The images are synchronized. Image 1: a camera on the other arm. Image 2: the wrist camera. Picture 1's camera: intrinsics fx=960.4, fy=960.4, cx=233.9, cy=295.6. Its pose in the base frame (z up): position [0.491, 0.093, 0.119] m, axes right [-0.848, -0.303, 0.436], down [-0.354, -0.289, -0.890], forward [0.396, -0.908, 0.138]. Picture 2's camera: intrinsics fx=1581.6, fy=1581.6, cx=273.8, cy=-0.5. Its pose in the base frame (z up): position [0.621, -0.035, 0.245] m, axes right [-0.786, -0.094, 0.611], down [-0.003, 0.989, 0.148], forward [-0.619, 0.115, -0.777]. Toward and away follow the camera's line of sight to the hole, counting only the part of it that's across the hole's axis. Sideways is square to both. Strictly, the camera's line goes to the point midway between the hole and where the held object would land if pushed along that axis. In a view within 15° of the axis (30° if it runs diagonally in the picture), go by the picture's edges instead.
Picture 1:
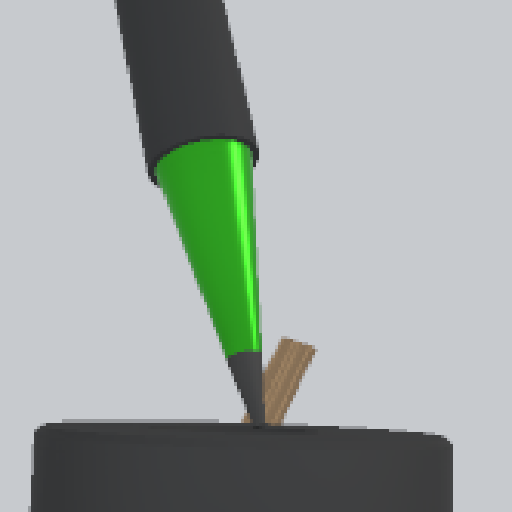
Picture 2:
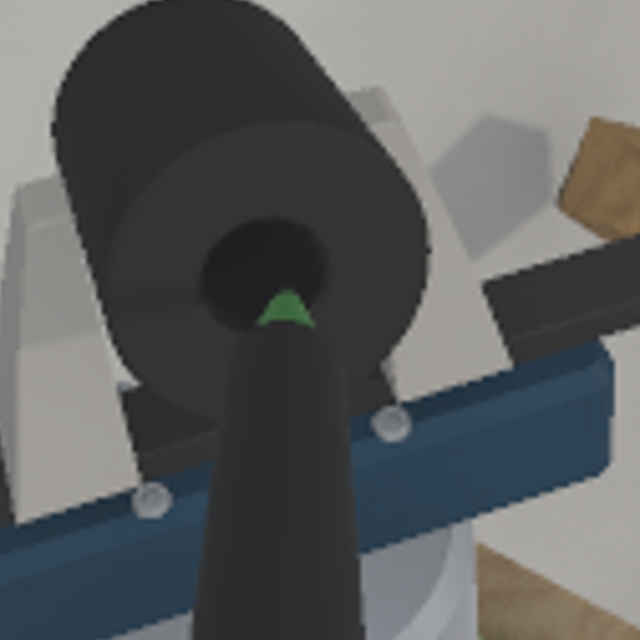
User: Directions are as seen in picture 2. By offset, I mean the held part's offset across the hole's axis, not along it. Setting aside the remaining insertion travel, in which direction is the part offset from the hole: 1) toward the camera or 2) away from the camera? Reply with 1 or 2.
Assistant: 2
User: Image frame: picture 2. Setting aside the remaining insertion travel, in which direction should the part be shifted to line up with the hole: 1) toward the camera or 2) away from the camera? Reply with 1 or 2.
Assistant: 1
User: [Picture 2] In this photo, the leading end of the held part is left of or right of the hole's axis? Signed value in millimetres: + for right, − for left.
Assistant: 2
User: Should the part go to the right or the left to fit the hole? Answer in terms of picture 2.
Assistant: It should go to the left.
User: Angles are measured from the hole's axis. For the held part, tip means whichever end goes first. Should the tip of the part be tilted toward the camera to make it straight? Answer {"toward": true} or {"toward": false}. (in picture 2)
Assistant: {"toward": true}
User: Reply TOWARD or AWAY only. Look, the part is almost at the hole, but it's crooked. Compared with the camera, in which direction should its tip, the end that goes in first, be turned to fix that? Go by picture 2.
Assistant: TOWARD
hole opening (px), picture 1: [233, 428]
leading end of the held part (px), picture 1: [259, 426]
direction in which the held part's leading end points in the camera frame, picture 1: [0.20, 0.92, -0.34]
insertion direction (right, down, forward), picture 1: [-0.03, 0.99, -0.10]
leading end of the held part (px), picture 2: [286, 288]
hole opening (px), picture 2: [264, 280]
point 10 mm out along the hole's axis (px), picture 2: [289, 330]
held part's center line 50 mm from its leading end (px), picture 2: [281, 500]
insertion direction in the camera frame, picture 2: [-0.25, -0.32, 0.91]
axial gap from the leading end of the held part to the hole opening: 0 mm
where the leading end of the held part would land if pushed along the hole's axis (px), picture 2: [286, 286]
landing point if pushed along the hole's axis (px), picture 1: [259, 430]
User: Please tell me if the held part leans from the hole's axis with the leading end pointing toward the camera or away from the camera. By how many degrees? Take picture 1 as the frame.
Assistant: toward, 14.6 deg
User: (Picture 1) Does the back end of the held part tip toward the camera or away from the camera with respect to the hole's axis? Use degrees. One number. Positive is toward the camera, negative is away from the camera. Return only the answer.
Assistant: -14.6
